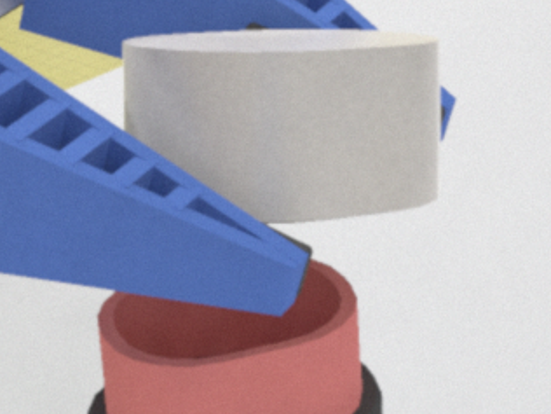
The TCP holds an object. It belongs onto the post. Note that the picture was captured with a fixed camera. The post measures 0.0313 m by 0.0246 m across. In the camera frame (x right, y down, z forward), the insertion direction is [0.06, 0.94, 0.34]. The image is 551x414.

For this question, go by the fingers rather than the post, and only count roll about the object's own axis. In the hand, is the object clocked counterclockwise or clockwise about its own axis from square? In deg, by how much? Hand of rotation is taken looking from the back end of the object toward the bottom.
clockwise, 29°

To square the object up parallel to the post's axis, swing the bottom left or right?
right

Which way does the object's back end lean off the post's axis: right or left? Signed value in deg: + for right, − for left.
4

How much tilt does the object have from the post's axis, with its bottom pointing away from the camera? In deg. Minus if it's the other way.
-16

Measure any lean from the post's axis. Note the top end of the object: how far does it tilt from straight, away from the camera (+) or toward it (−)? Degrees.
16°

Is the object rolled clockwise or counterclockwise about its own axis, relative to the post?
counterclockwise

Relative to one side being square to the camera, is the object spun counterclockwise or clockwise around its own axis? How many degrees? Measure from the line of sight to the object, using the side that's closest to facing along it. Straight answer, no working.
counterclockwise, 35°

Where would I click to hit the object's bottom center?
[283, 198]

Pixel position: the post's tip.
[227, 306]

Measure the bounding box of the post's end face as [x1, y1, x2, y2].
[97, 253, 357, 366]

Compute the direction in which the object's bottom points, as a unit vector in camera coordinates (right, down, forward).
[0.00, 1.00, 0.06]

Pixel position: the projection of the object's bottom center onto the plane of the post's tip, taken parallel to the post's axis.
[289, 303]
